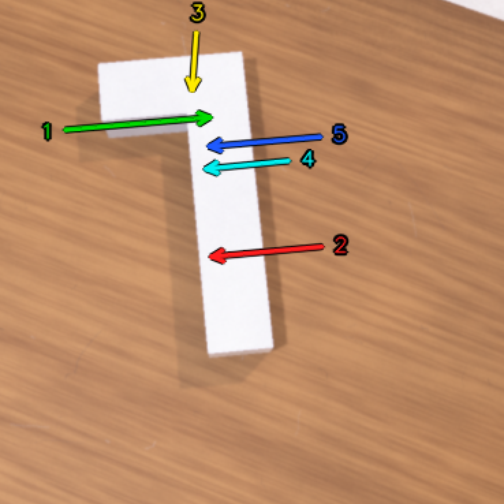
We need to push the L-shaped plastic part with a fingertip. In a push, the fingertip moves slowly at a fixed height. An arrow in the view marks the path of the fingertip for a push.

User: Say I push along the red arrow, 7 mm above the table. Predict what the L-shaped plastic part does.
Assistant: It slides, and turns clockwise by about 25° (seen from above).
